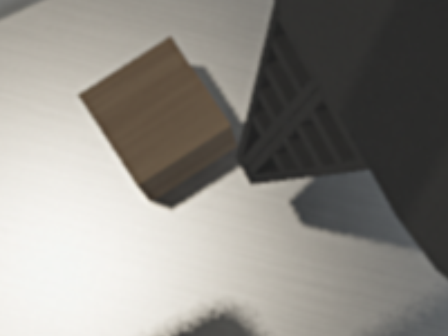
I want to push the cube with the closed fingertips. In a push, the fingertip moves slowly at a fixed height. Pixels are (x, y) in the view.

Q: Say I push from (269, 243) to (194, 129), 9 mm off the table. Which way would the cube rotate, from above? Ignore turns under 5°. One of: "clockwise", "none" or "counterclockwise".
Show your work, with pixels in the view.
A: In the view, it goes mostly up.
The center of mass is at (159, 121).
The push's line passes right of the center of mass.
Pushing up, right of the center of mass, turns it counterclockwise.
Answer: counterclockwise
